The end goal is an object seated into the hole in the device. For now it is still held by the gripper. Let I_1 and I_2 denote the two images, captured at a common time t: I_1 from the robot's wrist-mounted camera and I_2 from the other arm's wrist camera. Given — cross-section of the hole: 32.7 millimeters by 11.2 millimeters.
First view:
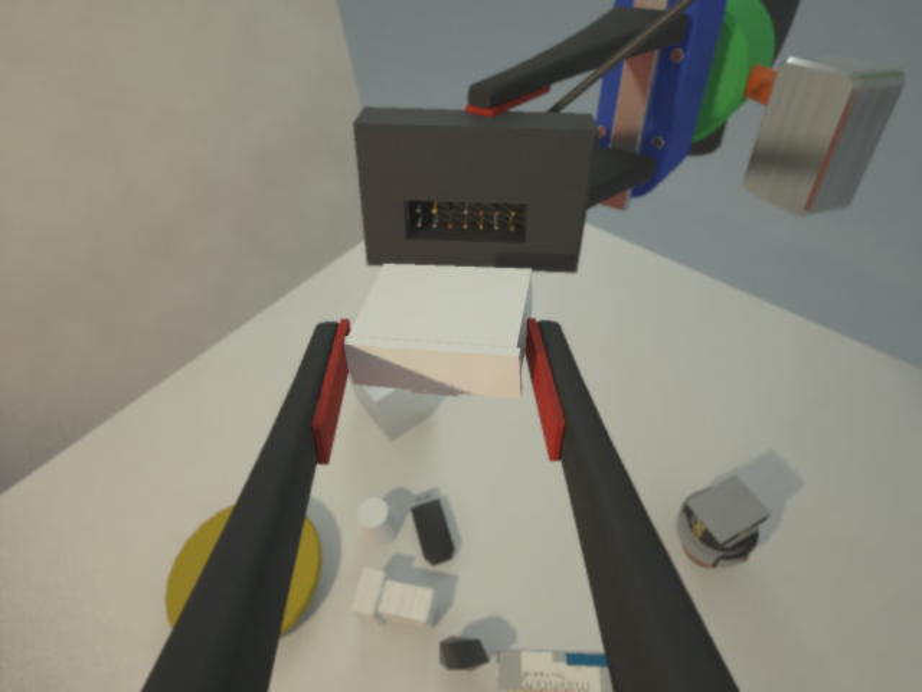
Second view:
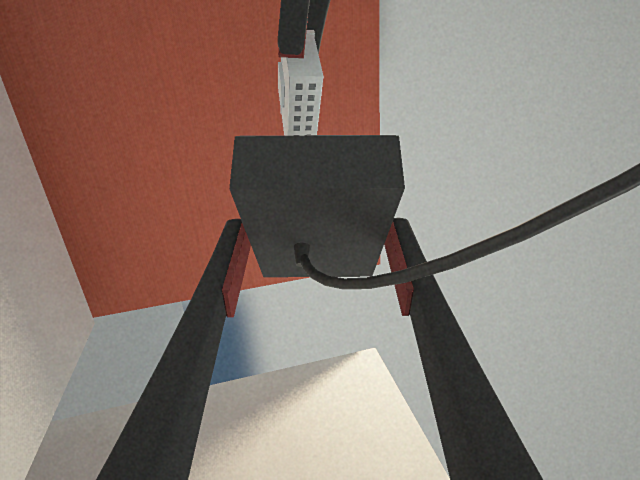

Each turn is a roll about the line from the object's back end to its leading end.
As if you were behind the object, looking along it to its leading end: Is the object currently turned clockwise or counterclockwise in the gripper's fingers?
counterclockwise
